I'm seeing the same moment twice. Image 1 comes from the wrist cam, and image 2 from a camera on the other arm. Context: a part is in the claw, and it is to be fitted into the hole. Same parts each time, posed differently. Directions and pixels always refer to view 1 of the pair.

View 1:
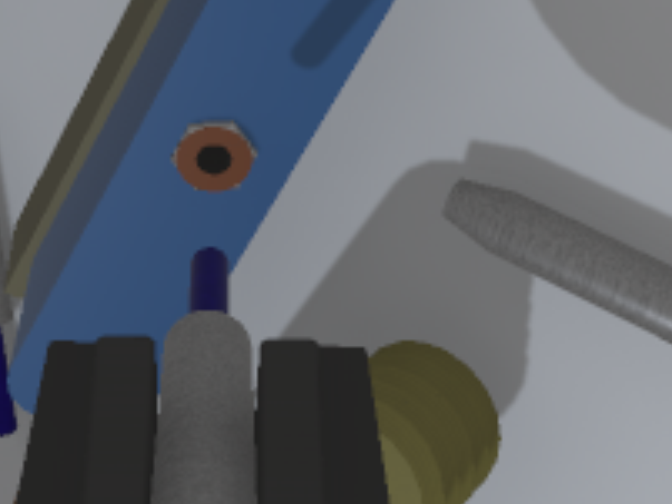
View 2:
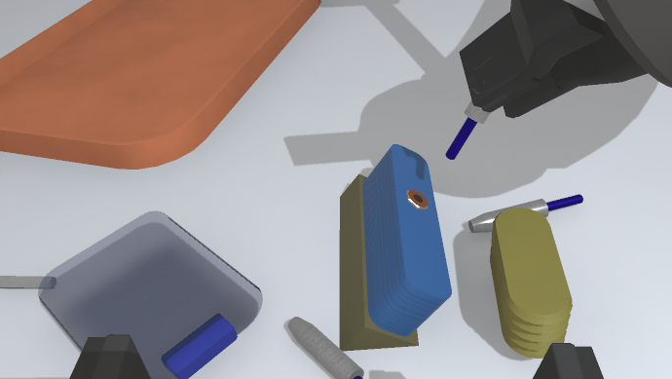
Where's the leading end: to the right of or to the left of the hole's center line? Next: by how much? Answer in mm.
left, 0.2 mm

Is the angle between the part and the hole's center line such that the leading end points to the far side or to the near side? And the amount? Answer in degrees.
far side, 10 deg

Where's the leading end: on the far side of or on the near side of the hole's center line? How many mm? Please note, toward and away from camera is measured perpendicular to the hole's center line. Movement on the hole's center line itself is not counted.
near side, 1.1 mm

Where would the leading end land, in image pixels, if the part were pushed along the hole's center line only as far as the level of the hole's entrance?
x=212, y=151

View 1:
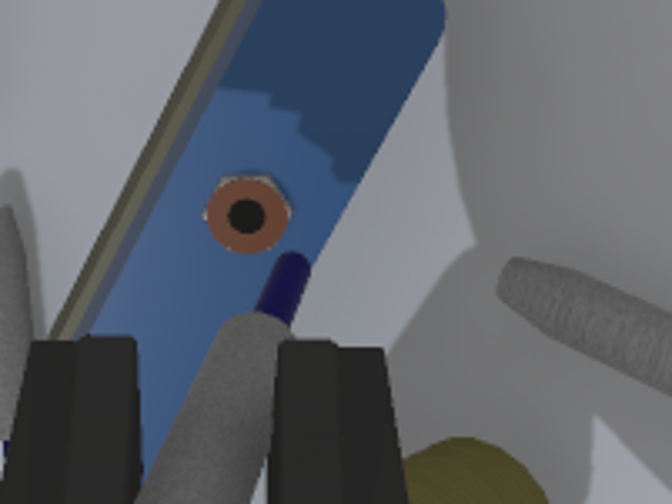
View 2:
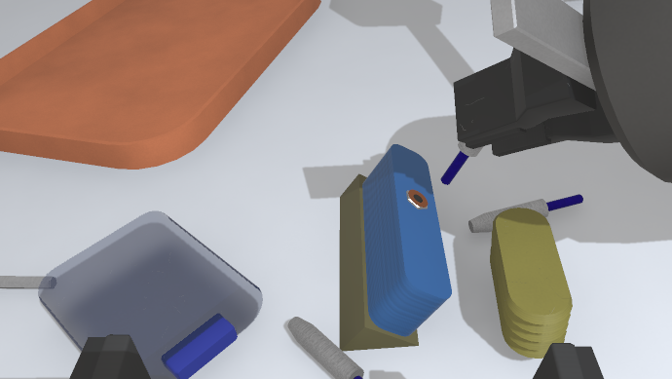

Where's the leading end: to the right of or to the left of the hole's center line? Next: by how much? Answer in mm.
right, 5.7 mm

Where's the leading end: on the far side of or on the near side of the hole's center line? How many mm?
0.0 mm

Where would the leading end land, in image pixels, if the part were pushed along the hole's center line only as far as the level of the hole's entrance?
x=297, y=222

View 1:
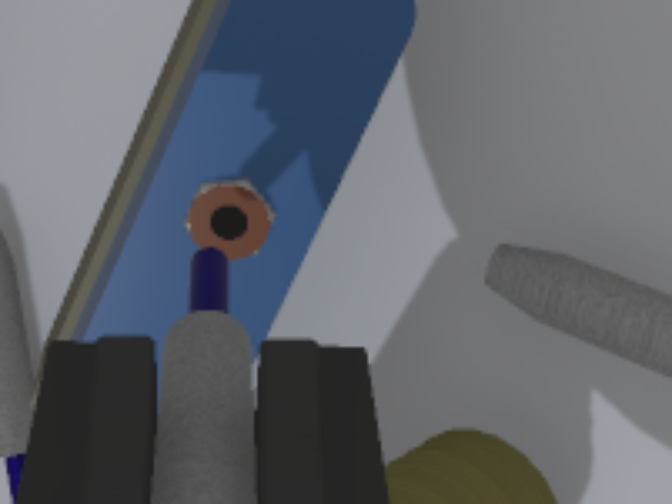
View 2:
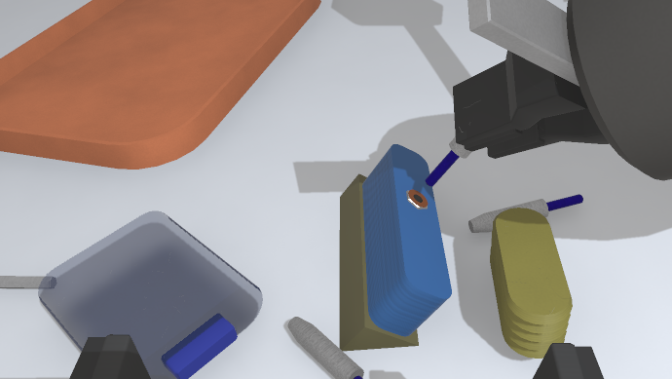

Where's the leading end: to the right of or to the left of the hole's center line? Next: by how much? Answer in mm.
left, 1.5 mm

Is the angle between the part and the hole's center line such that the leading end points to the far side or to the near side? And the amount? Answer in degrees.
far side, 2 deg

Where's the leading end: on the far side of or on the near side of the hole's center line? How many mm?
far side, 0.5 mm

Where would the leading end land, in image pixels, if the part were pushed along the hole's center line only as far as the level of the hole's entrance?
x=215, y=225

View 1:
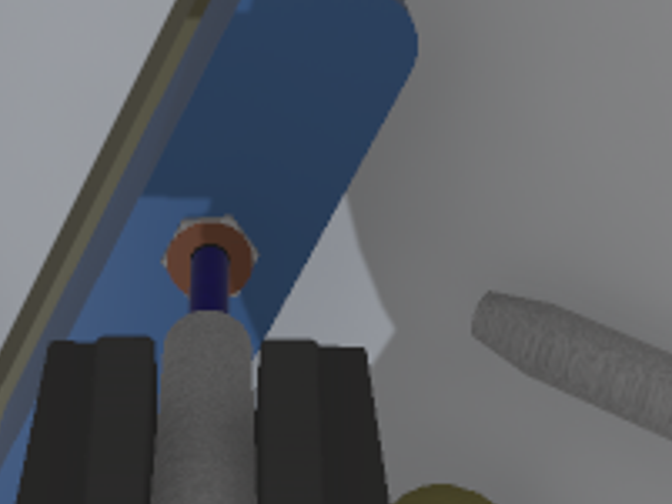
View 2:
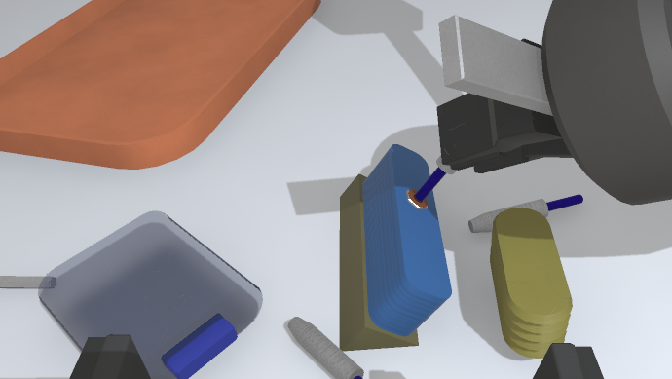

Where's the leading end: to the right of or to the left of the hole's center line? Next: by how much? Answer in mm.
0.0 mm

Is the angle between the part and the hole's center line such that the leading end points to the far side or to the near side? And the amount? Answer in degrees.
0 deg

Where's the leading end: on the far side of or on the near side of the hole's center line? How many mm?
0.0 mm

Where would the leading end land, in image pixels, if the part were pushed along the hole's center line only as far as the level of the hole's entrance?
x=209, y=261
